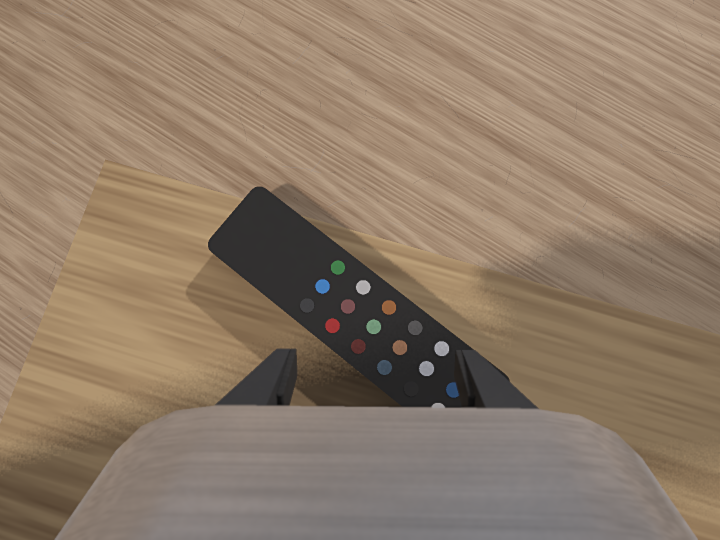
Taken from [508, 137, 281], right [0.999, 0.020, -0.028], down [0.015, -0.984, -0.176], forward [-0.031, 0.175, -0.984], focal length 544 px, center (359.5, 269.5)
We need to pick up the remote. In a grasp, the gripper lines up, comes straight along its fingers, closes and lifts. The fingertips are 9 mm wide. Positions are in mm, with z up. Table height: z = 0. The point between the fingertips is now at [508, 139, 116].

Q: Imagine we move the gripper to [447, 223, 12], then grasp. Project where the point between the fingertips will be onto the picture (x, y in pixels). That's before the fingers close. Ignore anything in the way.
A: [259, 196]

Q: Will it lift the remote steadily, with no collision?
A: No.

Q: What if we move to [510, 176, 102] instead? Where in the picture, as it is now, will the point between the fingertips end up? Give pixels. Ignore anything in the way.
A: [382, 250]

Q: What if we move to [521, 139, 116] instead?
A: [420, 363]

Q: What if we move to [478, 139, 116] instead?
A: [275, 360]

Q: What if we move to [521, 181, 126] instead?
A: [420, 218]

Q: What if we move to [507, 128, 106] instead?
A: [371, 399]

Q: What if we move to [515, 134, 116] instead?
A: [399, 380]

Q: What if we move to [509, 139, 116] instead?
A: [378, 362]

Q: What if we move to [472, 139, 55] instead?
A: [288, 361]
